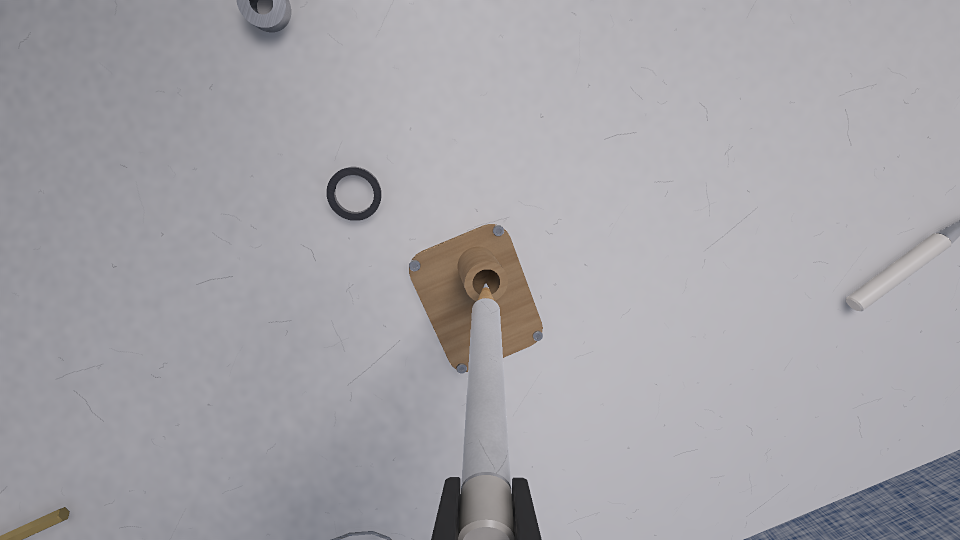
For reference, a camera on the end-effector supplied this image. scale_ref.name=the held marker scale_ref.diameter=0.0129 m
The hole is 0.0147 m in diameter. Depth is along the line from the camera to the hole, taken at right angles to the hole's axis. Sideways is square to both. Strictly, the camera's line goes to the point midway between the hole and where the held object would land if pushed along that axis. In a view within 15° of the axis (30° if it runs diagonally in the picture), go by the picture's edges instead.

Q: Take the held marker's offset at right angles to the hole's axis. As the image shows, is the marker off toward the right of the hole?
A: No
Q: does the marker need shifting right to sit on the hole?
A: yes
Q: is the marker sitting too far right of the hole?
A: no
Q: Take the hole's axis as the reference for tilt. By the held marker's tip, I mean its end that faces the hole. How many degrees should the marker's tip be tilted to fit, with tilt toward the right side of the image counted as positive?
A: -11°
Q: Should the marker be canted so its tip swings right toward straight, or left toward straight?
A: Left
